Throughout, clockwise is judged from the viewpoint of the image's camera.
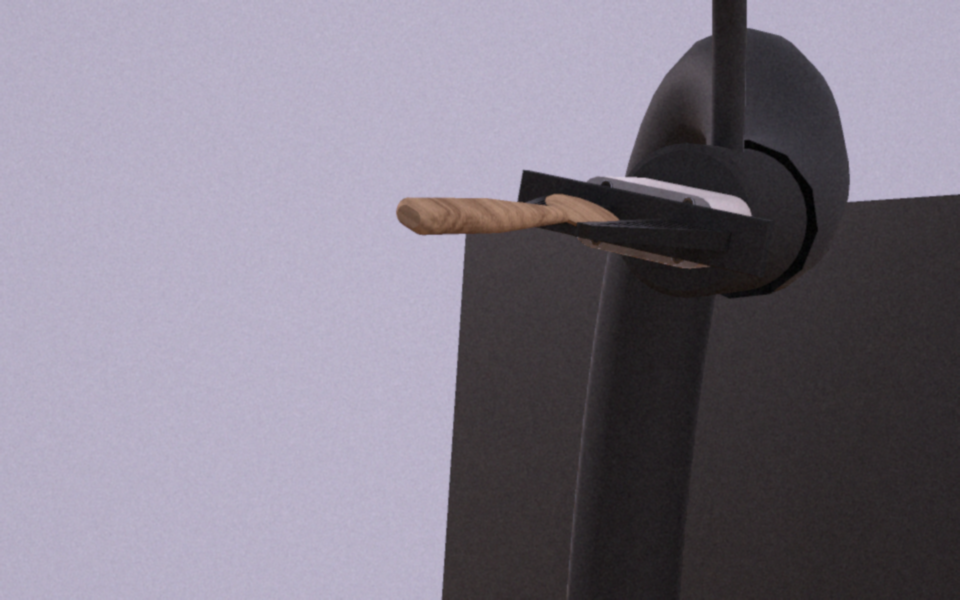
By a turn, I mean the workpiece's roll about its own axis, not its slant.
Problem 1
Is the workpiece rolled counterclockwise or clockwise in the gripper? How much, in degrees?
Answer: clockwise, 18°

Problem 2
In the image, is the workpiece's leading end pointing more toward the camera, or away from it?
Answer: toward

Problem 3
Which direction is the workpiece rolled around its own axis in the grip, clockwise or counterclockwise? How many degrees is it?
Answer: clockwise, 18°
